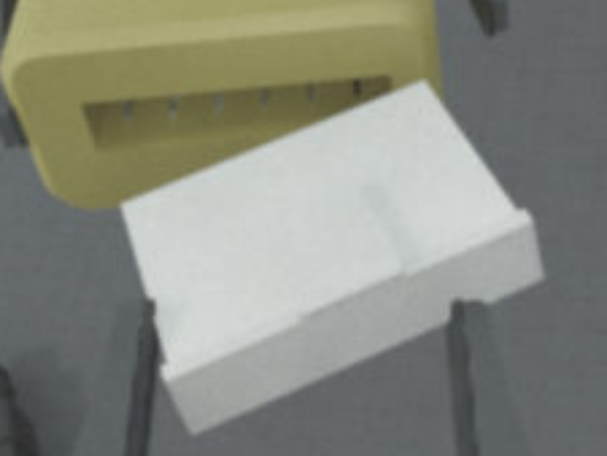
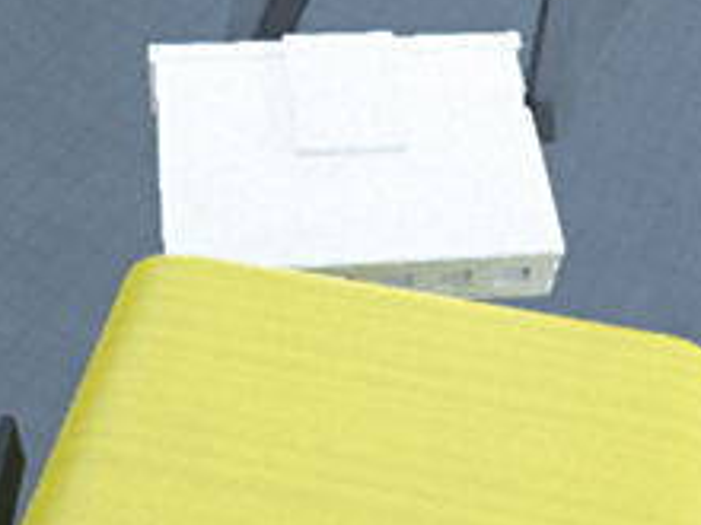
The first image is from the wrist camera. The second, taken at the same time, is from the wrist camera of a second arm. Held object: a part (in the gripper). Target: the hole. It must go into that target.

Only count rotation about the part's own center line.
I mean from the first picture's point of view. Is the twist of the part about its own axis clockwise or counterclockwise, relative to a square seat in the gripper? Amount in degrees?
counterclockwise, 15 degrees

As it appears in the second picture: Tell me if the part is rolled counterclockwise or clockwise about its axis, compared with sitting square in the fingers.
clockwise

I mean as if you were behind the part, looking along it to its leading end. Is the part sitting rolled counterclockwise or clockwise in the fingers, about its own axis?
counterclockwise

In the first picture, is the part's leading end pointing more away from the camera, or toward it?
away
